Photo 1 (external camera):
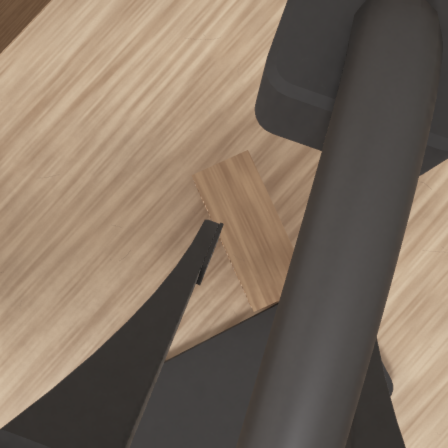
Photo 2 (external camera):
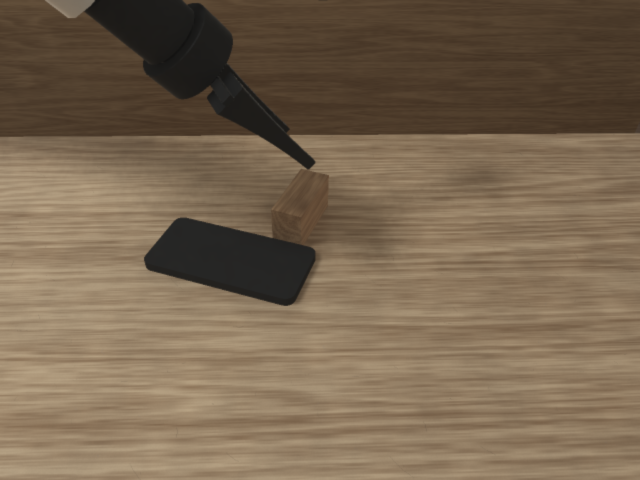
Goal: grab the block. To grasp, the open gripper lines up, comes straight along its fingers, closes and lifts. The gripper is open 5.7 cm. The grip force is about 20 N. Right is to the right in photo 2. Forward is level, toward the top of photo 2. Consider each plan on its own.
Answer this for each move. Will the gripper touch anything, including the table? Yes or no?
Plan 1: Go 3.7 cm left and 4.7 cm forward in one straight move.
No
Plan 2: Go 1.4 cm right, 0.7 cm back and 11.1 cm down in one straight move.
Yes
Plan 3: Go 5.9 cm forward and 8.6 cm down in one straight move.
Yes
